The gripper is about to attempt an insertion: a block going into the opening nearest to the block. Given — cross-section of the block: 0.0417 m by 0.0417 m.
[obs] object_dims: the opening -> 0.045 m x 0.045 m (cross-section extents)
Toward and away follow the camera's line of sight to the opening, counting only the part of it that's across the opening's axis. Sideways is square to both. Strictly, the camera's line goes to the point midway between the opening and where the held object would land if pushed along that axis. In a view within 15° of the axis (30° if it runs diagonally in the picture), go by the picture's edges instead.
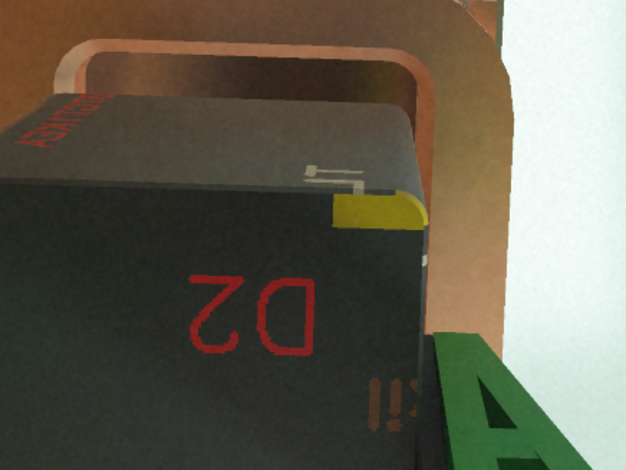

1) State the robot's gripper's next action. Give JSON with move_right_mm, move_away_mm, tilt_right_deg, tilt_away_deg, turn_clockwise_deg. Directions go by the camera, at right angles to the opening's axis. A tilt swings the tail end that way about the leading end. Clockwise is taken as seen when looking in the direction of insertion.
{"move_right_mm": 0.2, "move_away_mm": -0.1, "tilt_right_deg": 0, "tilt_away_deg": 0, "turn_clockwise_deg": 0}
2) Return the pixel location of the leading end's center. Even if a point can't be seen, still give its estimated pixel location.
(222, 277)
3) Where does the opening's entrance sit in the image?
(241, 229)
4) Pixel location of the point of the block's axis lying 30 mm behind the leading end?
(165, 427)
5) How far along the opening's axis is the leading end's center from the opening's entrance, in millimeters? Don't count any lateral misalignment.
15 mm
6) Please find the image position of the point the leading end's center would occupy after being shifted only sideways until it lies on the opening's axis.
(224, 276)
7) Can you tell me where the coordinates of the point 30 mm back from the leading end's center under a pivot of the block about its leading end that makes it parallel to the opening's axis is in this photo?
(166, 427)
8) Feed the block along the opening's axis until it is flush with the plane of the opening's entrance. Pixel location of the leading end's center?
(240, 229)
